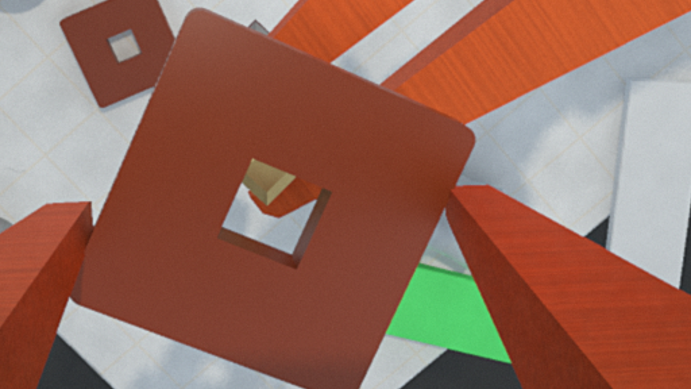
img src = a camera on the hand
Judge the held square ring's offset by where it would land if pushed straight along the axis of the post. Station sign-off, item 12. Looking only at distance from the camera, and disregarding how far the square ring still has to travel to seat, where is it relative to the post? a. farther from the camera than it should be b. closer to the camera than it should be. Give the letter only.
a
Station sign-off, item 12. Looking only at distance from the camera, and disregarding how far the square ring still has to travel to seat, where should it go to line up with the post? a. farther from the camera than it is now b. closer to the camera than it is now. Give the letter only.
b
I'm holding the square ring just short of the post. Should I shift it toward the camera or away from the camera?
I should shift it toward the camera.
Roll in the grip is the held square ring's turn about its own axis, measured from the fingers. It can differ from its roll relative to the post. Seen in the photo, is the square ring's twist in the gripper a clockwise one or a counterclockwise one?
It's a clockwise twist.
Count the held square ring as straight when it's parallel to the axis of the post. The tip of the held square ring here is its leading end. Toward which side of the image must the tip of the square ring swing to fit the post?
Right
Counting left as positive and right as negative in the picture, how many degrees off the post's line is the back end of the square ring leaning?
-3°
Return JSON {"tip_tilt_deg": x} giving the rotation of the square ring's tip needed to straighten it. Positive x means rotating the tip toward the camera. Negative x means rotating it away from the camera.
{"tip_tilt_deg": 3}
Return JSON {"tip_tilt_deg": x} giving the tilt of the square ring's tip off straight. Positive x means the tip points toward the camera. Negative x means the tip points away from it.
{"tip_tilt_deg": -3}
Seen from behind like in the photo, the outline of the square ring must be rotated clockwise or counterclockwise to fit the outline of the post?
clockwise
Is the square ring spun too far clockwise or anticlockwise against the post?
anticlockwise
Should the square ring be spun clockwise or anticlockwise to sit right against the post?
clockwise
